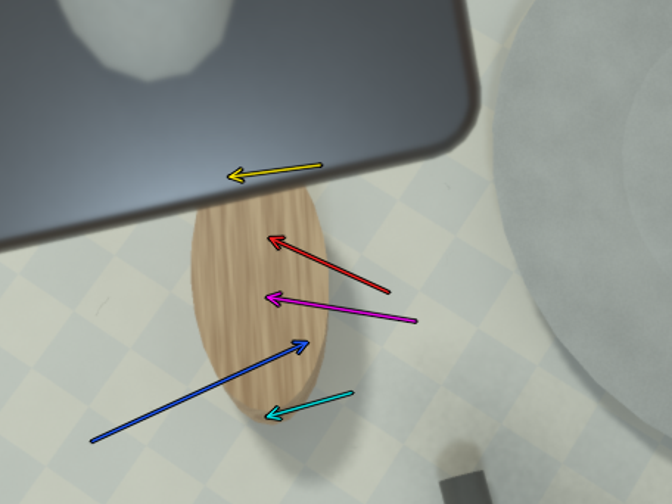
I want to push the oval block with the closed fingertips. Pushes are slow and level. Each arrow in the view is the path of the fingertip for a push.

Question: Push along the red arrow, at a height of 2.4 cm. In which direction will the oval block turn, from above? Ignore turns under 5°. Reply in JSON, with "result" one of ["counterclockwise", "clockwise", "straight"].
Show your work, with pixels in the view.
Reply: The push goes from (388, 292) to (270, 238).
In the view, it goes mostly left.
The center of mass is at (262, 287). Projected to the push's height, it's at (261, 283).
The push's line passes above the center of mass.
Pushing left, above the center of mass, turns it counterclockwise.
Answer: {"result": "counterclockwise"}
